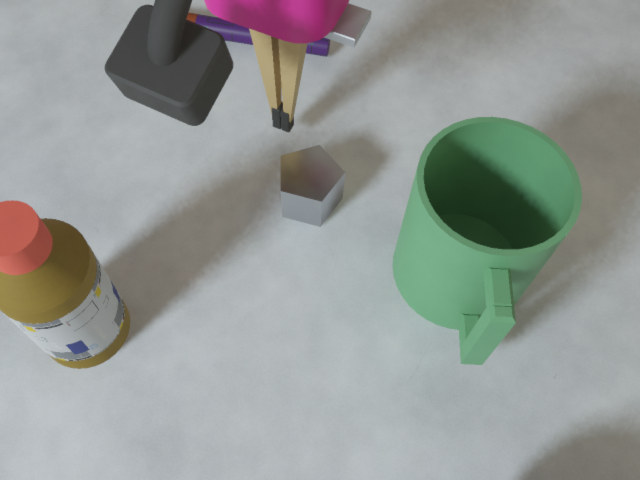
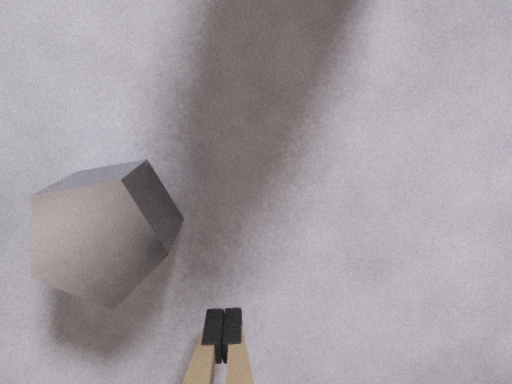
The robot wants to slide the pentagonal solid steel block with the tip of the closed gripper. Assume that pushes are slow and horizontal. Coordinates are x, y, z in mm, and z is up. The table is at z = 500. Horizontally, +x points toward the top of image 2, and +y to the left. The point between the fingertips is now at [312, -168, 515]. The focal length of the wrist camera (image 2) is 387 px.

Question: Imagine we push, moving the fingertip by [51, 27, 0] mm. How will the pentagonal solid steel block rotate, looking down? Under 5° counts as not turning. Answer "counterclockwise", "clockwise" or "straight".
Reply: counterclockwise
